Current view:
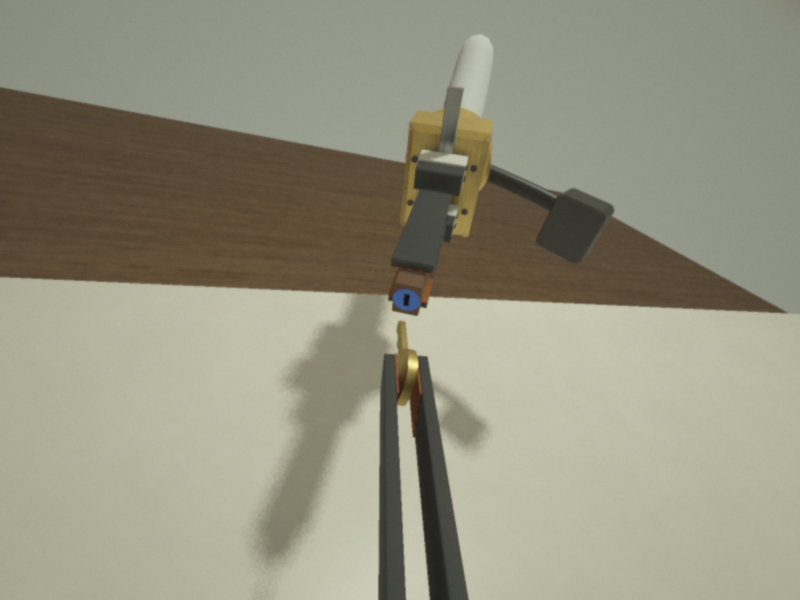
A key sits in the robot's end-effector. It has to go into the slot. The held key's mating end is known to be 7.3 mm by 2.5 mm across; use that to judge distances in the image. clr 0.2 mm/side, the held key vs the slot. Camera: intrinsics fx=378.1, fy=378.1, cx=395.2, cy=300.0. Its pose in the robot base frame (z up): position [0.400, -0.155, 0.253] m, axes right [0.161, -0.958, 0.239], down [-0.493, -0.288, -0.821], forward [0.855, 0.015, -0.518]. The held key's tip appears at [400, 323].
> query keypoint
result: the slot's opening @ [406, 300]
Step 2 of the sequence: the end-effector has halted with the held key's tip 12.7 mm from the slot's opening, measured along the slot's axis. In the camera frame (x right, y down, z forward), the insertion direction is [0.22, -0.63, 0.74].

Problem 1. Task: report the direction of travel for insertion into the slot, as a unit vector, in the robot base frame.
[0.98, -0.01, 0.19]
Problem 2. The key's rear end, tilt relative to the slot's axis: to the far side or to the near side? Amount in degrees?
14 degrees to the near side
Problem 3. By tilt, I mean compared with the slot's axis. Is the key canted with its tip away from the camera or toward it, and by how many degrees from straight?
Tip away from the camera, 14°
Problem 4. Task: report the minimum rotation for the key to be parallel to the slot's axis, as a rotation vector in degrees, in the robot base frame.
[2, -14, -11]
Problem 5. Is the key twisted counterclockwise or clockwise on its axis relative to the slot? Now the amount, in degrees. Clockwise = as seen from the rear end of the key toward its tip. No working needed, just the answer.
12 degrees clockwise
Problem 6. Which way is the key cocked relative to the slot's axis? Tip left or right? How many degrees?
11 degrees left
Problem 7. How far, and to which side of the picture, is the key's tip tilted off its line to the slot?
11° to the left
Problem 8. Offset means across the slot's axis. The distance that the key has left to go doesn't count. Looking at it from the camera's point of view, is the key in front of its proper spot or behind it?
behind
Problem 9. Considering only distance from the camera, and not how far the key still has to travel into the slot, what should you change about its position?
Move it closer to the camera
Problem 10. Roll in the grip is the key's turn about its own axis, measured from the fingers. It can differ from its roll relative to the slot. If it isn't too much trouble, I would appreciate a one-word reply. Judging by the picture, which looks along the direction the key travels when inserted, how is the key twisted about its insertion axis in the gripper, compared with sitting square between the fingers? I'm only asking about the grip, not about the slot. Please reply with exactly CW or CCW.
CW
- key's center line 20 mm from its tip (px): [402, 349]
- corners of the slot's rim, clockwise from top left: [404, 293], [410, 294], [408, 306], [402, 305]
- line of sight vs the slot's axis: 42 degrees
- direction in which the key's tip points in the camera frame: [-0.03, -0.49, 0.87]
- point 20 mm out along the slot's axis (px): [397, 328]
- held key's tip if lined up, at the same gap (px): [401, 317]
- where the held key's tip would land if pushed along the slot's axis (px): [405, 306]
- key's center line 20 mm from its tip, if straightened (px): [390, 355]
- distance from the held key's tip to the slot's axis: 4.0 mm
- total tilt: 18 degrees
